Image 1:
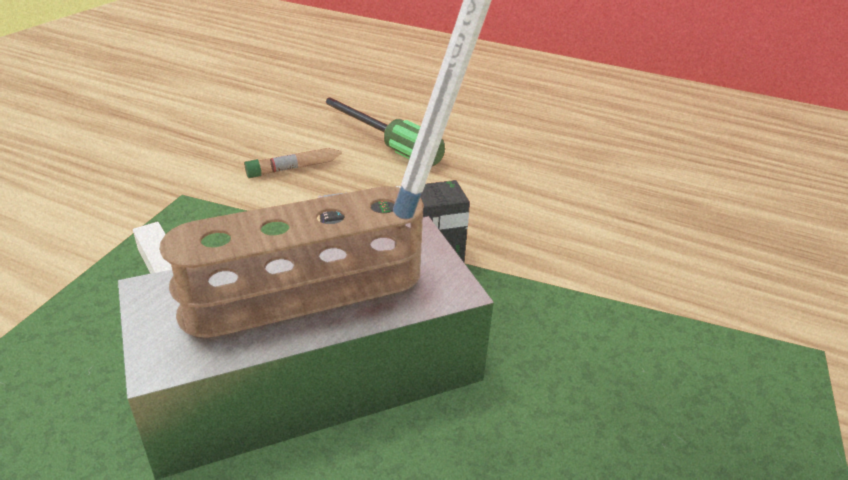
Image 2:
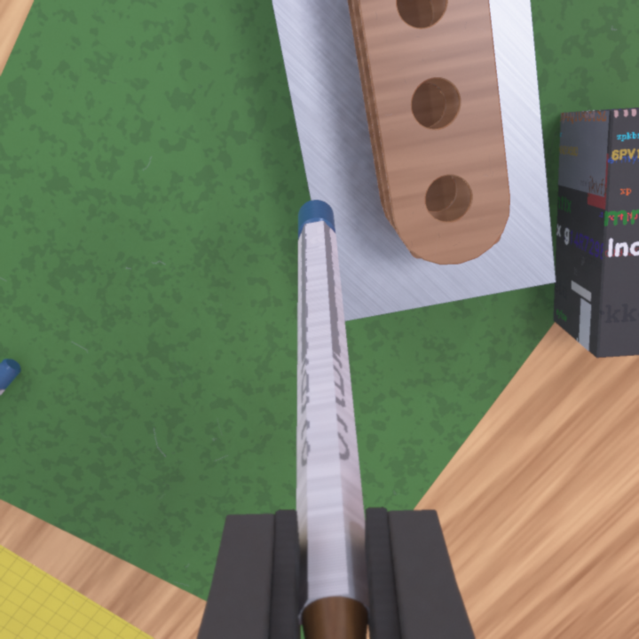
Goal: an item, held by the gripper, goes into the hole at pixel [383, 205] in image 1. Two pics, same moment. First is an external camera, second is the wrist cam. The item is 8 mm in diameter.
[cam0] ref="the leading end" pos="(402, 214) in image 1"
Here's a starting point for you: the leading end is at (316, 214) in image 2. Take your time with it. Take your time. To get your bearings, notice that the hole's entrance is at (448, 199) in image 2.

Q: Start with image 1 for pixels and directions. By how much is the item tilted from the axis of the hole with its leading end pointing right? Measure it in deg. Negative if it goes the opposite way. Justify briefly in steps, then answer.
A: Leading end at (402, 214)
50 mm back along its center line: (446, 87)
If it were straight, that would be at (405, 85)
The difference has a component of 42.3 px right
At about 3.07 px/mm, that's 42.3 / 3.07 = 13.8 mm
Its rear end leans asin(13.8 / 50) = 16° that way, so its leading end points left
Answer: -16
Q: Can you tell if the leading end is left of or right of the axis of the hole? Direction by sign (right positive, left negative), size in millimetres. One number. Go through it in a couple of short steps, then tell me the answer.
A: Leading end at (402, 214), hole at (383, 205)
Gap along the axis ≈ 16.8 mm
Pushed straight in, it lands at (401, 251)
Its miss has a component of 18.5 px right
Scale that way ≈ 2.5 px/mm
Offset = 18.5 / 2.5 = 7.4 mm
Answer: 7.4
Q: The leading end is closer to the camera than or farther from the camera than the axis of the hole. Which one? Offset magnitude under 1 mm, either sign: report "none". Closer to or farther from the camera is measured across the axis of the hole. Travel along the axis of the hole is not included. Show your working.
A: Image 1: leading end at (402, 214), hole at (383, 205)
Image 2: leading end at (316, 214), hole at (448, 199)
Let g be the gap along the axis, d the offset away from image 1's camera, and s the offset to the right in image 1
s ≈ 7.4 mm
In image 1 it looks -3.4 mm out along the axis: 0.84 g + 0.54 d - 0.01 s = -3.4
In image 2 it looks -23.4 mm out along the axis: 0.22 g + 0.92 d + 0.33 s = -23.4
Solving: g = 16.7 mm, d = -32.1 mm
Answer: Closer
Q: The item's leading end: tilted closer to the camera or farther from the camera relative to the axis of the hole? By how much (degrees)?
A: Closer, 4 deg
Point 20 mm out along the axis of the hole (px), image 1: (383, 163)
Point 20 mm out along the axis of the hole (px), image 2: (465, 209)
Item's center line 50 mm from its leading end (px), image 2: (321, 343)
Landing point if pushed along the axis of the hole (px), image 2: (316, 205)
